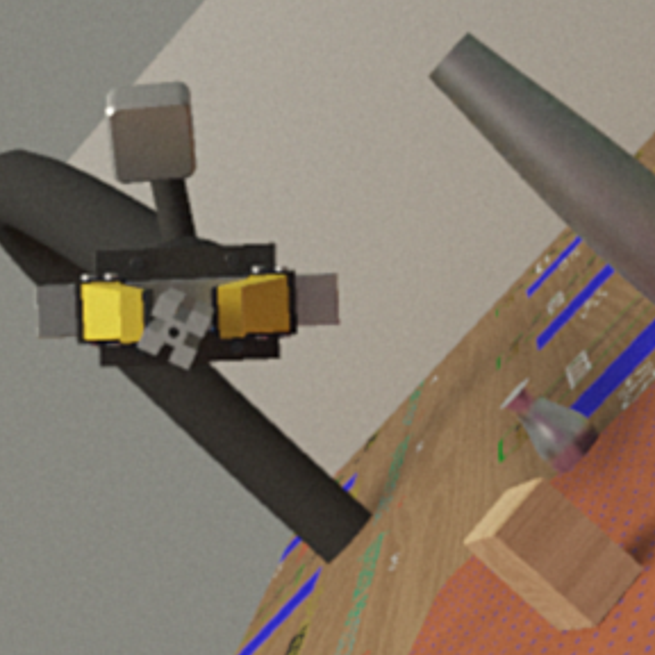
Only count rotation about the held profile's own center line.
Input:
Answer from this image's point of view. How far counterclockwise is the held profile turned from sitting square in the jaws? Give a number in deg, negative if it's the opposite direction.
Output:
-27
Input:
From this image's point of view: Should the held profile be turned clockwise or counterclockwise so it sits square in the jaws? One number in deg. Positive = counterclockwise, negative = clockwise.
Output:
27
